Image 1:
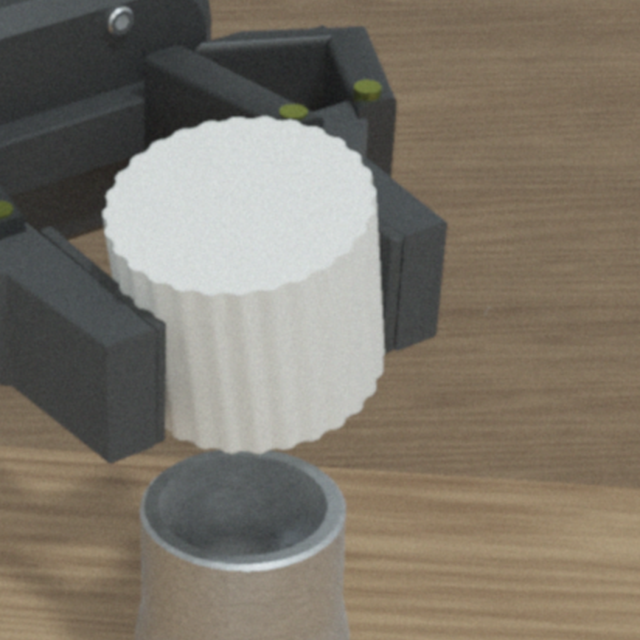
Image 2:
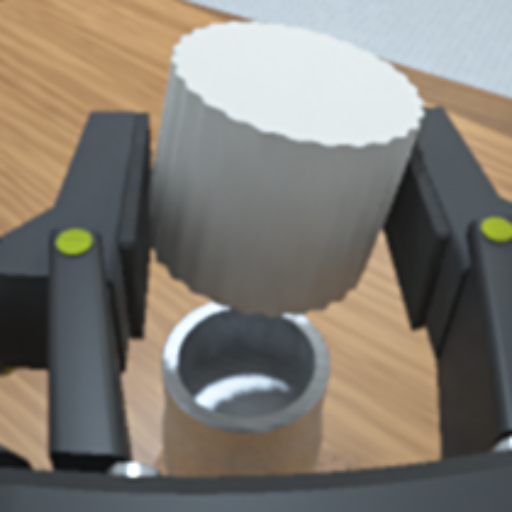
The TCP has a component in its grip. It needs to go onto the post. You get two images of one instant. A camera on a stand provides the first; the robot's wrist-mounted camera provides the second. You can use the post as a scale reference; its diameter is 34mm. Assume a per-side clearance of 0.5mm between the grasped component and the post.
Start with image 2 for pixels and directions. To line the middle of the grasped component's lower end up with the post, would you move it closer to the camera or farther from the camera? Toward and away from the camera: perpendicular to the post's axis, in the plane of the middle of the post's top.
closer
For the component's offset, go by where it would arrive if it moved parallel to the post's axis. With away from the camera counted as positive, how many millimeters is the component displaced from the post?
5.0 mm
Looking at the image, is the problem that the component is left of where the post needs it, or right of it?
It's right of it.
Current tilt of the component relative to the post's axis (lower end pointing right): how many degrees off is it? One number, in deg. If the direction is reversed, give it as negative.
-10.0
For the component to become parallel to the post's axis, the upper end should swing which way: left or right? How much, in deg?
10.0° left
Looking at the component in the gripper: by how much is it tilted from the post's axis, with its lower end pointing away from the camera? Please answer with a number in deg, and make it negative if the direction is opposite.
-7.2
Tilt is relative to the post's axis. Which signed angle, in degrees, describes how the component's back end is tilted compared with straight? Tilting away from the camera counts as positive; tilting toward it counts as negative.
+7.2°
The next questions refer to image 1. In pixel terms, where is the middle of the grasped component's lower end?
[256, 361]
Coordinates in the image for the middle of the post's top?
[242, 504]
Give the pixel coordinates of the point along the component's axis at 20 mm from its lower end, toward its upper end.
[245, 264]
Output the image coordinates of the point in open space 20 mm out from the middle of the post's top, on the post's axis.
[243, 403]
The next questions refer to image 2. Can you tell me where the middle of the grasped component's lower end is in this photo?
[256, 236]
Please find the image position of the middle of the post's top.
[246, 359]
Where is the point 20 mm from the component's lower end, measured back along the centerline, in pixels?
[282, 140]
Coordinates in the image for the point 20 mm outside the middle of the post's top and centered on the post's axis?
[249, 297]
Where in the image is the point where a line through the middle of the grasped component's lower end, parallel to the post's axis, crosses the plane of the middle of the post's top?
[251, 339]
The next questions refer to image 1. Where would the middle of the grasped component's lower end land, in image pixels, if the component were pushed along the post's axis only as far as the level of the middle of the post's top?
[254, 521]
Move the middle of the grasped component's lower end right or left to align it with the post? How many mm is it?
1.9 mm left
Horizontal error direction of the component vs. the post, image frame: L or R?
R
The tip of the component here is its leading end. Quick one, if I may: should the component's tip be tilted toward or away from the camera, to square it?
Toward
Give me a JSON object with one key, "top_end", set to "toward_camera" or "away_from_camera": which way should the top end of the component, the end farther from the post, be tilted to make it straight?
{"top_end": "away_from_camera"}
